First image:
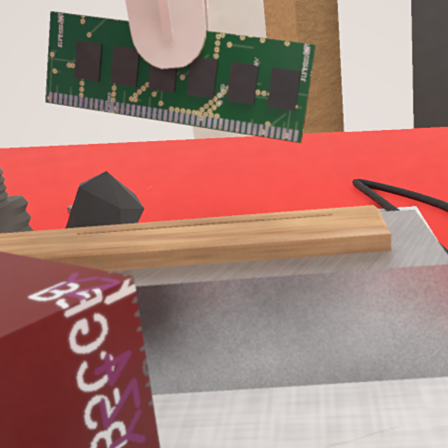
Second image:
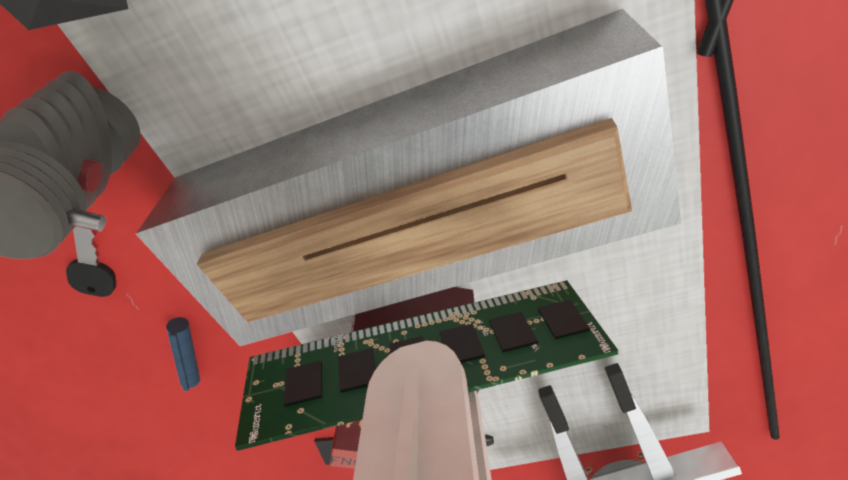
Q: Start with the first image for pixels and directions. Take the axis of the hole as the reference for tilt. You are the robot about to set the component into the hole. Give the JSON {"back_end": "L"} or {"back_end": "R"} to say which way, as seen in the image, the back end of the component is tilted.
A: {"back_end": "R"}

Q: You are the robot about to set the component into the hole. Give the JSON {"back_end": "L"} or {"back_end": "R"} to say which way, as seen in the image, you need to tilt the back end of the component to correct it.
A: {"back_end": "L"}

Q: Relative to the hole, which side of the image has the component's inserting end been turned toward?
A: Left

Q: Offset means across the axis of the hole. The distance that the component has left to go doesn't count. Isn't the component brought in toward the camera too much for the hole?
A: Yes

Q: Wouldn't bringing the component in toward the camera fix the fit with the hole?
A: No

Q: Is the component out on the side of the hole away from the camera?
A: No

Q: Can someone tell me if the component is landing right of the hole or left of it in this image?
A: It's landing left of it.

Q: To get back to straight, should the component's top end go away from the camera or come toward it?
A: Toward

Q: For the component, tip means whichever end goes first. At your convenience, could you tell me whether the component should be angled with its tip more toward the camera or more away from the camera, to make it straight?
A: Away

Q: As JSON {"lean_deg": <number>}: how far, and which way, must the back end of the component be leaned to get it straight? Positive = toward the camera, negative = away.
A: {"lean_deg": 2}
